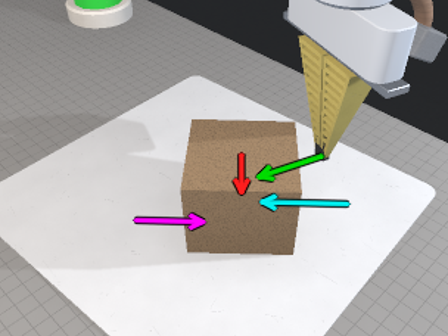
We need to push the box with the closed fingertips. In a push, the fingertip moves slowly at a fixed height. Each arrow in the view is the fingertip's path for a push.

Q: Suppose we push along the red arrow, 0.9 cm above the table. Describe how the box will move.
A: It slides along with almost no turn.
